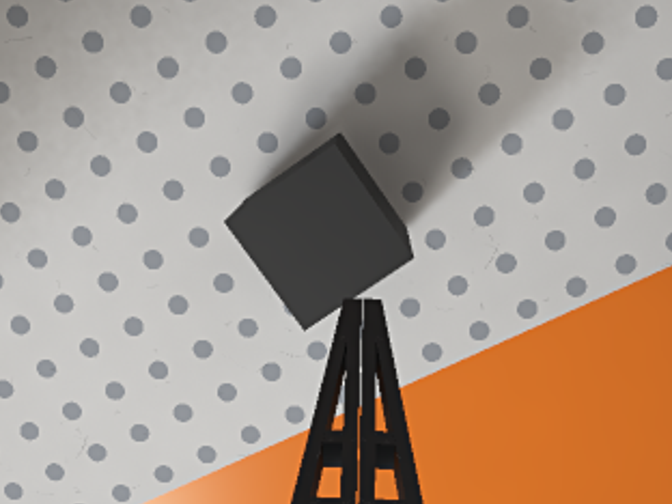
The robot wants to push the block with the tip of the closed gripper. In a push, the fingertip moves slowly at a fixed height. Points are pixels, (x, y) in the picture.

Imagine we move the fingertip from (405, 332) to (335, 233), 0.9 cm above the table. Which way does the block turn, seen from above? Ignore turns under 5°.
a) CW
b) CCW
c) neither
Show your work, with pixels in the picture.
In the picture, it goes mostly up.
The center of mass is at (323, 225). Projected to the push's height, it's at (325, 217).
The push's line passes through the center of mass.
Pushing up, through the center of mass, slides it with almost no turn.
Answer: c
